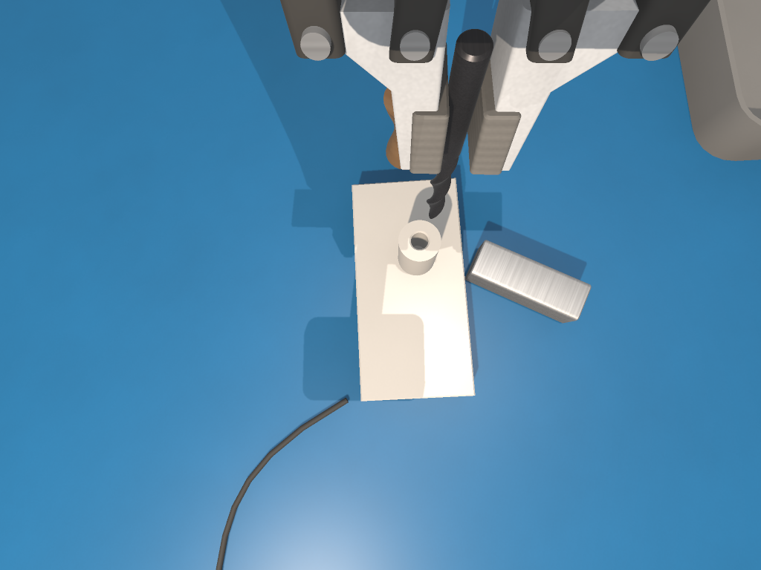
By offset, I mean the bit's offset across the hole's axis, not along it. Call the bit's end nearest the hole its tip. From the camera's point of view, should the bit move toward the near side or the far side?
Toward the near side.
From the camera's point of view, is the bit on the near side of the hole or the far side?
The far side.
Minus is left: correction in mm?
-2.6 mm
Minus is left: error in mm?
2.6 mm
